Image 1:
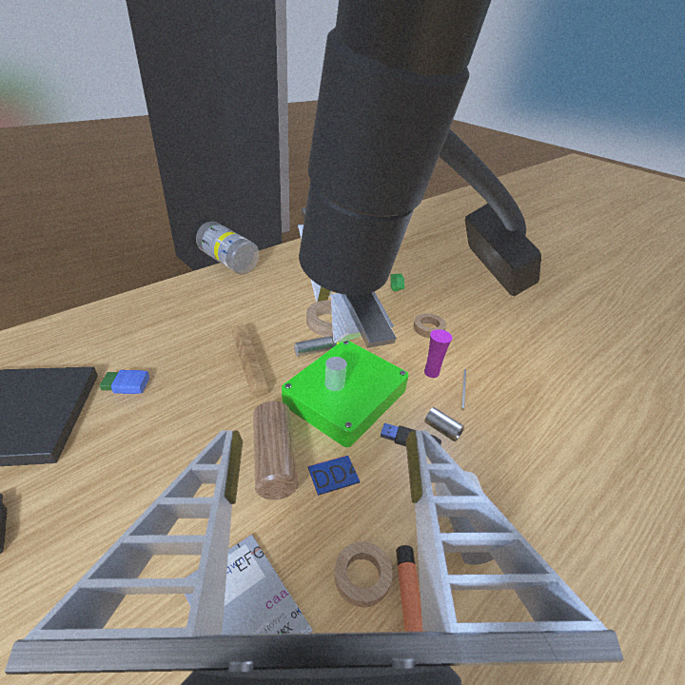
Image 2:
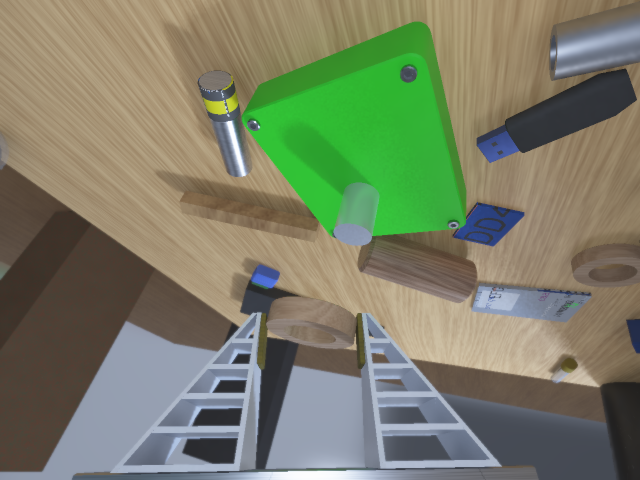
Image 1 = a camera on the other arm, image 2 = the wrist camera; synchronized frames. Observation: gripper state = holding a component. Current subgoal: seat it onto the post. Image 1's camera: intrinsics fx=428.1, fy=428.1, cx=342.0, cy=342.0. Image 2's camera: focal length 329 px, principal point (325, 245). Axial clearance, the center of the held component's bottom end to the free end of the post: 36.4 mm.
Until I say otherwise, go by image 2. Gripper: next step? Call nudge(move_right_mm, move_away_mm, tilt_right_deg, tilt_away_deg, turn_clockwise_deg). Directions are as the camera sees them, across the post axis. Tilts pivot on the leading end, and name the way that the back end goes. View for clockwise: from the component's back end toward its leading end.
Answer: nudge(7.8, -5.6, -3, 0, 0)
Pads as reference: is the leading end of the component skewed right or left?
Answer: Right
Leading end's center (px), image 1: (328, 322)
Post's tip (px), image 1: (336, 363)
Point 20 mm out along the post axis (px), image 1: (337, 344)
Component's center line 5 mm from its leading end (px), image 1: (329, 317)
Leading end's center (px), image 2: (313, 314)
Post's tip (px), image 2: (352, 235)
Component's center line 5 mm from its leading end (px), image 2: (311, 326)
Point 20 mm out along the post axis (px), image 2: (343, 276)
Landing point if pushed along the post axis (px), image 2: (333, 237)
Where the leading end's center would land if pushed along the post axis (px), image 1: (326, 358)
